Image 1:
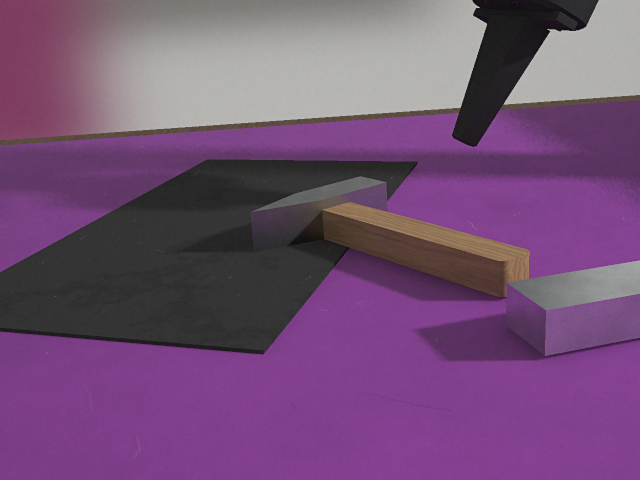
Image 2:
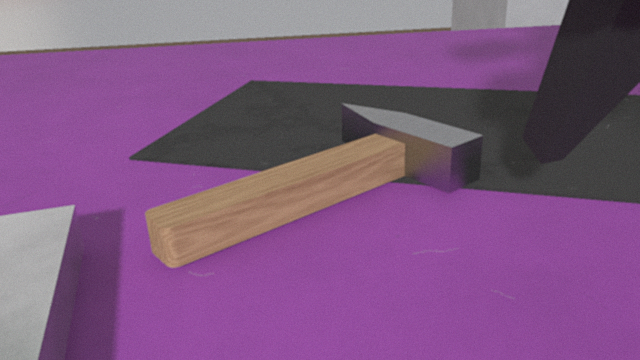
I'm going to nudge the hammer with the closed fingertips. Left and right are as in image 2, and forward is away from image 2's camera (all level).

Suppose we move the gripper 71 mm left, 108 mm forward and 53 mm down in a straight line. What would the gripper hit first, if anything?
The hammer
